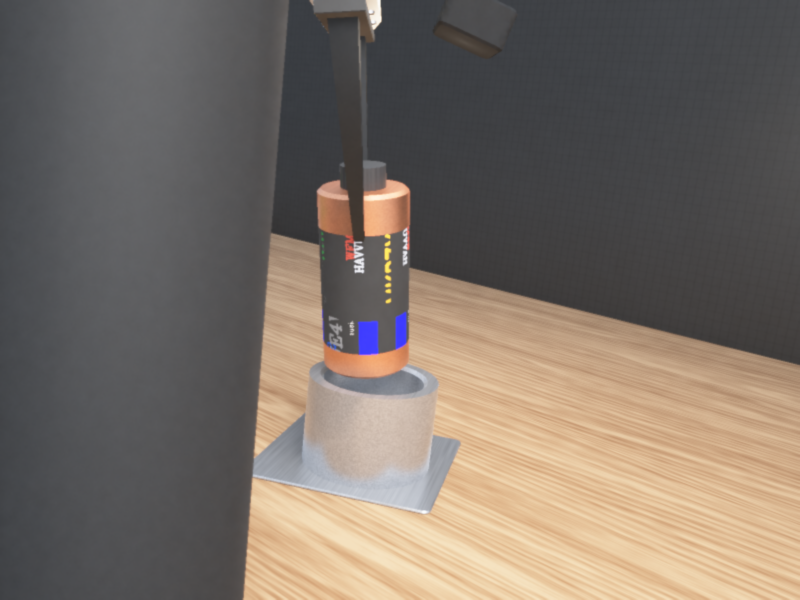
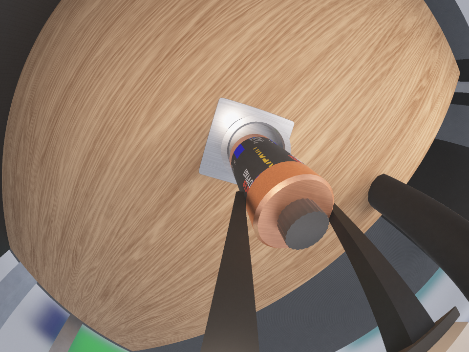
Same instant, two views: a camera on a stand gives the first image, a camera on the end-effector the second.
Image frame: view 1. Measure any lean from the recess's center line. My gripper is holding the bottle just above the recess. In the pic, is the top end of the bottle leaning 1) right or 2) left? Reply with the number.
2
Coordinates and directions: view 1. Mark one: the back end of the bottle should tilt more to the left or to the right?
right
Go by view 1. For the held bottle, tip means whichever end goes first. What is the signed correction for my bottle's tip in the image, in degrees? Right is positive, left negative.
-6°
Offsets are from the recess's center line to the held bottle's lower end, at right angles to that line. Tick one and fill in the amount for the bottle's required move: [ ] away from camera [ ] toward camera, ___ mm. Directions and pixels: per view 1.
Toward camera, 4.3 mm
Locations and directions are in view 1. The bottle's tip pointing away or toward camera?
away
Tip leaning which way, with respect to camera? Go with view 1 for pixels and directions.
Away from the camera.
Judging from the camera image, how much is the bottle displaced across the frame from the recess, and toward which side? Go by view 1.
5.3 mm toward the left
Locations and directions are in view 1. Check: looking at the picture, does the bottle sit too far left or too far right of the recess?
Too far left
